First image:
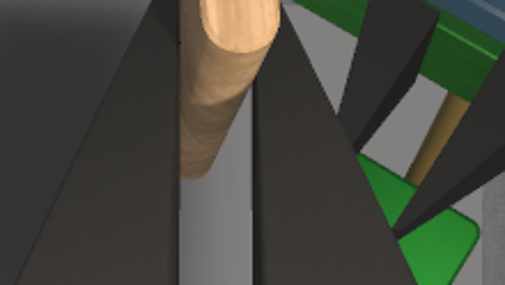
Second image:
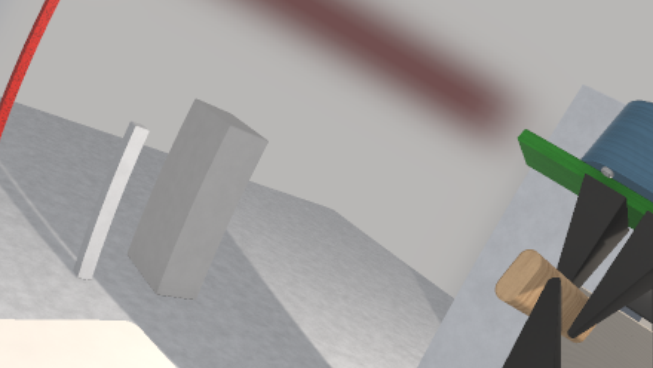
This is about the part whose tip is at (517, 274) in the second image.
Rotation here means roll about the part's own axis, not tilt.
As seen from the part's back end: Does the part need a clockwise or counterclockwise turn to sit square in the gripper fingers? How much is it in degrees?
clockwise, 4.9°
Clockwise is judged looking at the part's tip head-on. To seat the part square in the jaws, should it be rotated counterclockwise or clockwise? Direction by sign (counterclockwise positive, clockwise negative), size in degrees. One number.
4.9
